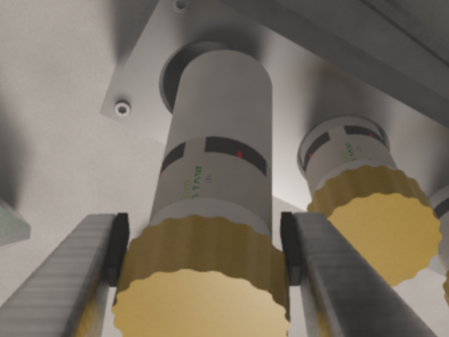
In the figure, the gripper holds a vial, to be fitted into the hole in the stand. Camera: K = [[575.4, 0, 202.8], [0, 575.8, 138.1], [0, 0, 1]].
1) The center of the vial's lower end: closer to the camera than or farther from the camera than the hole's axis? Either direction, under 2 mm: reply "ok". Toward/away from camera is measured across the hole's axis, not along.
Closer
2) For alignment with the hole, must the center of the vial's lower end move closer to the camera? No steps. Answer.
No
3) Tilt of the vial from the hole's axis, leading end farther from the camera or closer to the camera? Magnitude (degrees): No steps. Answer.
Closer, 9 deg
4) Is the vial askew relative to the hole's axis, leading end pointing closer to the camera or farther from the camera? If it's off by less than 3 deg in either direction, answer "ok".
Closer
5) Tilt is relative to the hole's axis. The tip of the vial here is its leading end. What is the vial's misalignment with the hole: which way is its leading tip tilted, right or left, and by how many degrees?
Right, 5 degrees
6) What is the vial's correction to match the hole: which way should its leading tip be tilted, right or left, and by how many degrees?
Left, 5 degrees
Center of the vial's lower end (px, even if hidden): [225, 88]
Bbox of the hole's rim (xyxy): [162, 43, 254, 125]
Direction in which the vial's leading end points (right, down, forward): [0.09, -0.64, 0.76]
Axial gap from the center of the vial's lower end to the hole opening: 7.7 mm
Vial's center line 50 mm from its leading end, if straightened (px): [232, 192]
